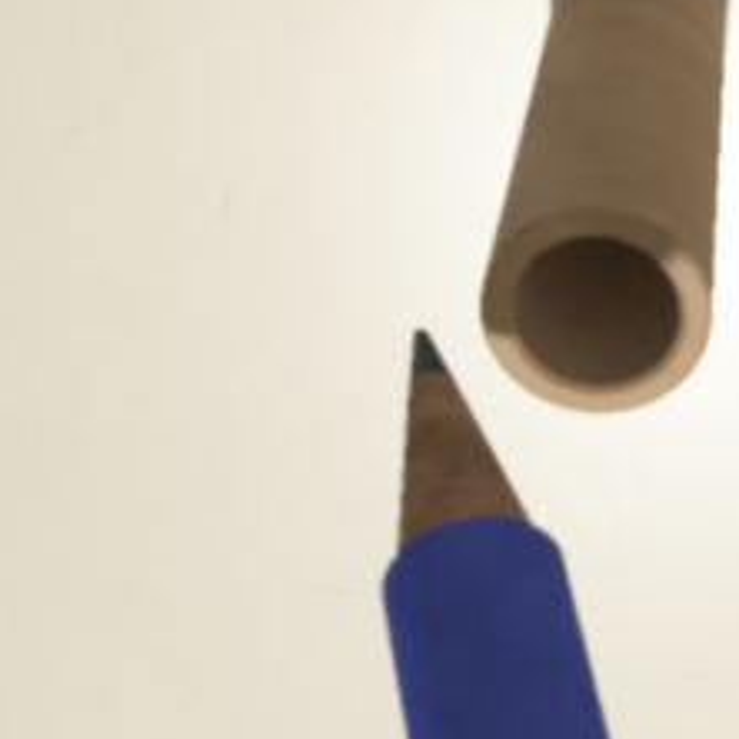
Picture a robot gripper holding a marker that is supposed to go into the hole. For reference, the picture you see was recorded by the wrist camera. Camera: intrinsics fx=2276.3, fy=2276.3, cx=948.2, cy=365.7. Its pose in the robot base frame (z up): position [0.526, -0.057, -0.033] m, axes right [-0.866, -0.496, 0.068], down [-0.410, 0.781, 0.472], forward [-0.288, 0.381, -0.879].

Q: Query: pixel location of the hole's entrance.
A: (596, 315)
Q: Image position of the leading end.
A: (420, 334)
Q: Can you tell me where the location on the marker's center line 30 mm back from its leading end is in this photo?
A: (485, 632)
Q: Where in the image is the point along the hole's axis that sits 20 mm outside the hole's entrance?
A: (576, 446)
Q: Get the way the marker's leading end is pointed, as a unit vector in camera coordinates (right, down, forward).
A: [-0.30, -0.67, 0.68]
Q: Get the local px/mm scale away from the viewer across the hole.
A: 11.6
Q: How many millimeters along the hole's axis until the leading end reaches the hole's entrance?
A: 2.1 mm
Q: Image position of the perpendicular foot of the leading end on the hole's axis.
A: (594, 328)
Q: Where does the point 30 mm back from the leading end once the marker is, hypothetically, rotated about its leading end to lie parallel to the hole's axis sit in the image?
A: (357, 549)
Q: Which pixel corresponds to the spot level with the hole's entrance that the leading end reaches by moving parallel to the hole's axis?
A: (424, 321)
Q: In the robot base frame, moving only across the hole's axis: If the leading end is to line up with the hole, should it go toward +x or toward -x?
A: -x
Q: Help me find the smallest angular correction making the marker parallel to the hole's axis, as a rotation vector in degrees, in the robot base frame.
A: [7, 20, 0]
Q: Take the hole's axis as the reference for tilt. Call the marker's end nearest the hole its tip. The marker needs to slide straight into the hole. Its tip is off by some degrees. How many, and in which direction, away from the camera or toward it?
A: 12 degrees, toward the camera.
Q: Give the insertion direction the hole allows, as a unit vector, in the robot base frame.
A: [0.00, 0.00, -1.00]
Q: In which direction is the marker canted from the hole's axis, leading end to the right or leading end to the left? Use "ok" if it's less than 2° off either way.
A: Left
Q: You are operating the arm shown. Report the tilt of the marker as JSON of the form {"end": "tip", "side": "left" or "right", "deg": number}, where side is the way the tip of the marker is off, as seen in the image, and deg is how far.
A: {"end": "tip", "side": "left", "deg": 18}
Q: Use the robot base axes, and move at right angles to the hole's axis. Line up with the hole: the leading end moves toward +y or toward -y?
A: -y
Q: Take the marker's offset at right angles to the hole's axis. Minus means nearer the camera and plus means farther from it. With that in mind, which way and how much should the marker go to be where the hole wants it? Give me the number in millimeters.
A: -3.7 mm
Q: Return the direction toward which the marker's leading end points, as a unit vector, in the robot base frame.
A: [0.34, -0.12, -0.93]
